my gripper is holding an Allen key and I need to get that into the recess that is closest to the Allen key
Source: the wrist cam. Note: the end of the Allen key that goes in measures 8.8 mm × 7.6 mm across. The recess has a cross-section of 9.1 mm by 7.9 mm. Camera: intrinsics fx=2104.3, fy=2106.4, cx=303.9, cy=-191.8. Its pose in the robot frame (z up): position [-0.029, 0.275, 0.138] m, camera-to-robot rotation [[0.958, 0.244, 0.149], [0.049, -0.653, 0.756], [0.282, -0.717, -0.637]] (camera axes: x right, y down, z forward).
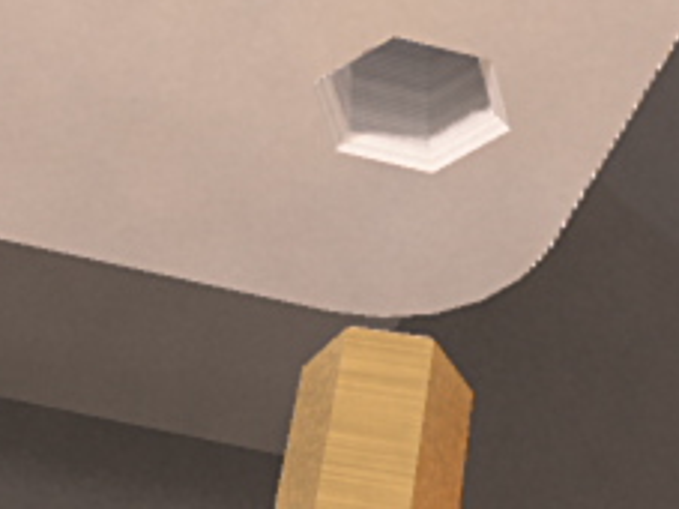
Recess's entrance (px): [412, 106]
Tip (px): [388, 371]
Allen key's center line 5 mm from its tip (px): [375, 455]
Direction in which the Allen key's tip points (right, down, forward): [0.16, -0.62, 0.77]
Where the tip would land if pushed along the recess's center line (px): [392, 208]
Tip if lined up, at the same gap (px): [409, 270]
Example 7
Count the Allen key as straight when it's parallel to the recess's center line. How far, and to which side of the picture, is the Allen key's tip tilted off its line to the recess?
6° to the right
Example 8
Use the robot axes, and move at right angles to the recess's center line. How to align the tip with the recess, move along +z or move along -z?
+z
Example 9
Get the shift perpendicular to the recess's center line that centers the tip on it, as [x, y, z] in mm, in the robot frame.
[-1.6, 0.0, 8.4]
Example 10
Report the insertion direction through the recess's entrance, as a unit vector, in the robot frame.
[0.00, 1.00, 0.00]
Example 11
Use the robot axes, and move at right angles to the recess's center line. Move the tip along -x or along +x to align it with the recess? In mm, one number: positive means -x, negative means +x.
2
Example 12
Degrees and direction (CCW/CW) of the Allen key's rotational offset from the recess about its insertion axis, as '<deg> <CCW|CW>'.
16 CCW
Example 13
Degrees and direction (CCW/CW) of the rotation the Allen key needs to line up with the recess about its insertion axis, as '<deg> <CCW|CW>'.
16 CW
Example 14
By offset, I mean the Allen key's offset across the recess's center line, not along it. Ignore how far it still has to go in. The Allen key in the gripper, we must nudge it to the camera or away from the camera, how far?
To the camera, 8 mm.
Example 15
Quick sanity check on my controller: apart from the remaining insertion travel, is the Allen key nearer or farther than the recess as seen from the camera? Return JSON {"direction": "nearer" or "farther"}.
{"direction": "farther"}
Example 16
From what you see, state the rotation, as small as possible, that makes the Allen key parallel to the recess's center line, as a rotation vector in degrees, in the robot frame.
[0, 0, 7]
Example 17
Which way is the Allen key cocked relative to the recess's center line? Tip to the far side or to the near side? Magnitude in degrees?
Far side, 2°
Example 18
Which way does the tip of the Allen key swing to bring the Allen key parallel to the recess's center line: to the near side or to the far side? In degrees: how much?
Near side, 2°
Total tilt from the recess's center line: 7°
